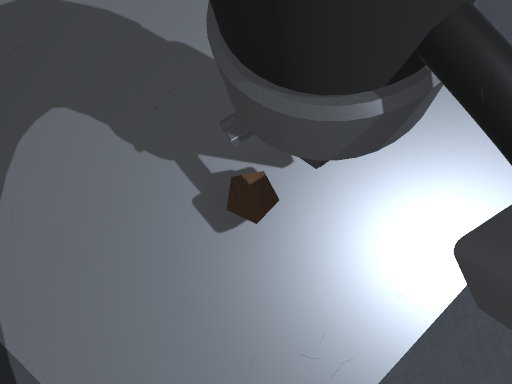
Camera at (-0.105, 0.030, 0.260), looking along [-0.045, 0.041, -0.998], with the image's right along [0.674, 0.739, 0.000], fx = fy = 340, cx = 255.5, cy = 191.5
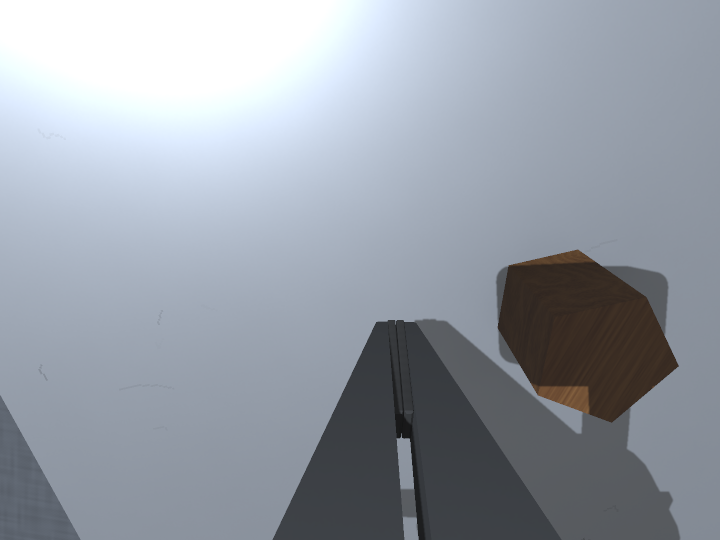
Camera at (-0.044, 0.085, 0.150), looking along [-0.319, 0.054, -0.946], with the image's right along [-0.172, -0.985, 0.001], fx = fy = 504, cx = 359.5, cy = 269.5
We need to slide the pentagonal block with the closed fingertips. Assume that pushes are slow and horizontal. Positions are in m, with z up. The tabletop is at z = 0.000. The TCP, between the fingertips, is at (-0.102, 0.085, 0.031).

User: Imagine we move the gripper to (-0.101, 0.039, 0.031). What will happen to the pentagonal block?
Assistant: It slides, and turns clockwise by about 25° (seen from above).

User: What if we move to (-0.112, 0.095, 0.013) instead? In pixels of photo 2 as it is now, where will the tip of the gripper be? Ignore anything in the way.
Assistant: (364, 338)

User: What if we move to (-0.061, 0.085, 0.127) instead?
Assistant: (399, 436)

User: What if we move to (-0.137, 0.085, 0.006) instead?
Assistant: (405, 392)

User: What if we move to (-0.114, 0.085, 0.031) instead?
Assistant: (401, 370)
